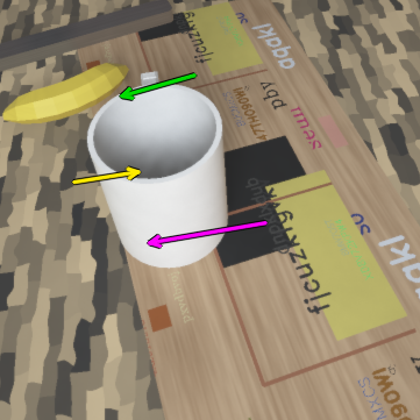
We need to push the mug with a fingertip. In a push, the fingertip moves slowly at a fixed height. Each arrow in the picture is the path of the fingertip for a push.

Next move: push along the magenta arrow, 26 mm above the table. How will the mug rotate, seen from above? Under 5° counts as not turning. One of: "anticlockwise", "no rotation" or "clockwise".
clockwise
